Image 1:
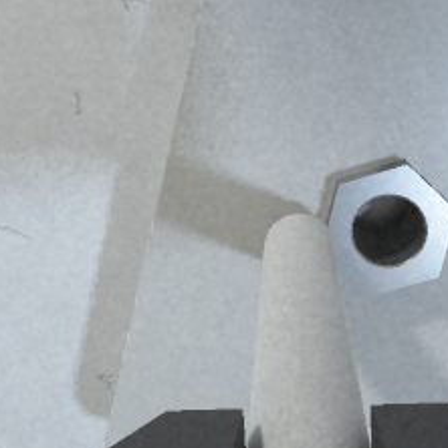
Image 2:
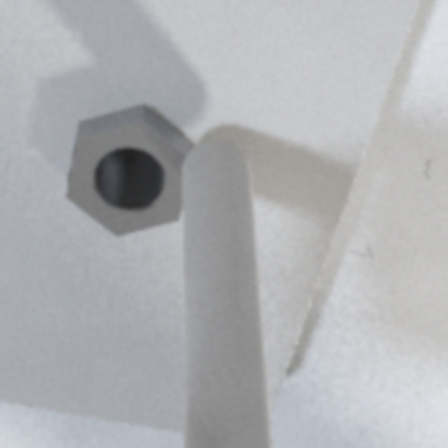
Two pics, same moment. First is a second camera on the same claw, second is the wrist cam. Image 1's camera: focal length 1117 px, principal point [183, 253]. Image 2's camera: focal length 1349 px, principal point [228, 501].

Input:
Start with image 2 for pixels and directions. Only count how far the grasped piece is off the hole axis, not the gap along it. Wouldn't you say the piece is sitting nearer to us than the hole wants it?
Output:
Yes
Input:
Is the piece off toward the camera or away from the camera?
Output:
toward the camera
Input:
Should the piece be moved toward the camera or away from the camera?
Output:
away from the camera
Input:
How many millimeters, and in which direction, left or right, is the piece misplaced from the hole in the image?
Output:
14.8 mm, right
